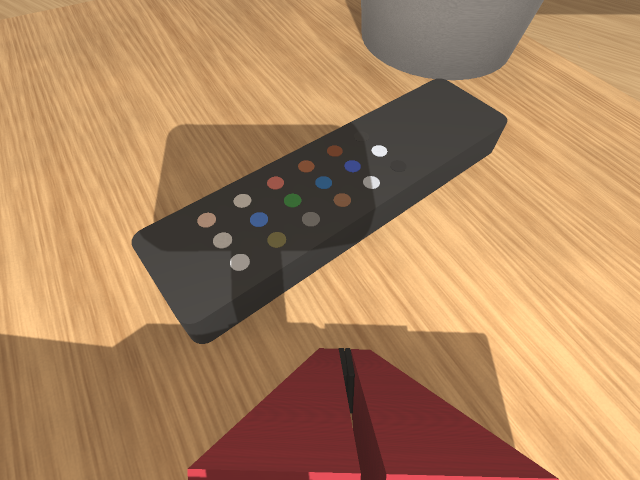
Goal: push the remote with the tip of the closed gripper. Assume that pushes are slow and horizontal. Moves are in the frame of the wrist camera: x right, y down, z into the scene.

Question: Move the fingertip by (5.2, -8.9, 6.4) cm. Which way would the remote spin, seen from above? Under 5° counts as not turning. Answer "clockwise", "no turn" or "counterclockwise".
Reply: counterclockwise

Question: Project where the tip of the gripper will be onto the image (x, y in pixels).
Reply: (439, 147)

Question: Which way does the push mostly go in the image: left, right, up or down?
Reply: up
